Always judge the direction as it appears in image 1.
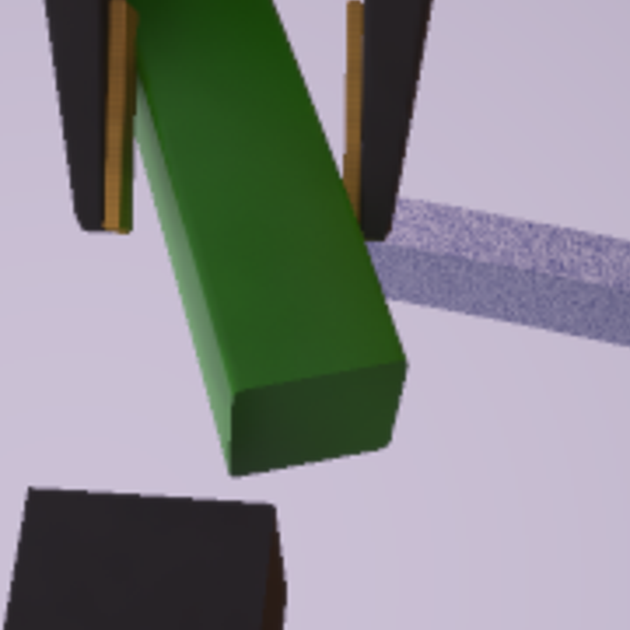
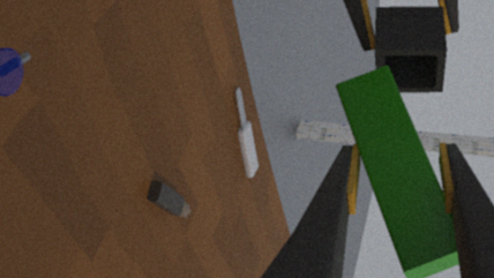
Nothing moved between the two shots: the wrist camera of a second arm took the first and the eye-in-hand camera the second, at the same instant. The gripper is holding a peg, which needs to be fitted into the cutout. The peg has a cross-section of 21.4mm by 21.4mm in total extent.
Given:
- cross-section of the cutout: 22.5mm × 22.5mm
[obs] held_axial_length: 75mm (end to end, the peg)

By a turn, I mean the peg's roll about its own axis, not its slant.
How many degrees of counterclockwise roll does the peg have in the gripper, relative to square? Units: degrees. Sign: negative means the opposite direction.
-6
